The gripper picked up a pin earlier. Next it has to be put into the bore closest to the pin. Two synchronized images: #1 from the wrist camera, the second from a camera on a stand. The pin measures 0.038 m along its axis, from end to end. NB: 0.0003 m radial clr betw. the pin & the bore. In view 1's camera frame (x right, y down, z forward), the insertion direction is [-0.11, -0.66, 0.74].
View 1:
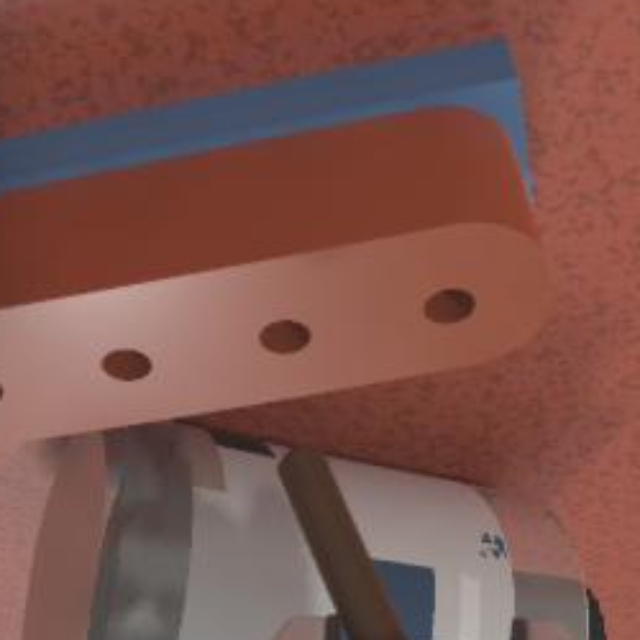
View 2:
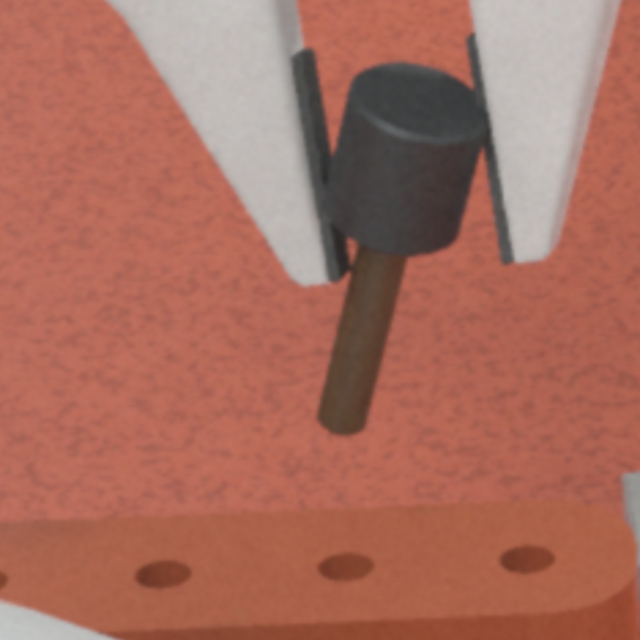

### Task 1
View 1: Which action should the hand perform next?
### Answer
Tilt the pin's tail end 16° to the left and 5° nearer to the camera, pivoting on its tip. Then slide it straight in.
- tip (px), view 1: (297, 455)
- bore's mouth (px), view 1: (285, 337)
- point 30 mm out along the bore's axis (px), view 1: (302, 588)
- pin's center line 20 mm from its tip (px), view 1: (375, 634)
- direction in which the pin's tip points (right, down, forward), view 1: [-0.38, -0.68, 0.62]
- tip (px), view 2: (339, 426)
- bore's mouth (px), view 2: (345, 567)
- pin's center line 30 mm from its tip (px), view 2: (402, 170)
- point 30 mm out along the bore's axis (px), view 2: (323, 292)
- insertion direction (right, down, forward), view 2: [-0.02, 0.85, 0.53]
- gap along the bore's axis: 15.5 mm
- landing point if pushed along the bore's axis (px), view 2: (350, 565)
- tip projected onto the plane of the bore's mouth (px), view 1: (288, 335)
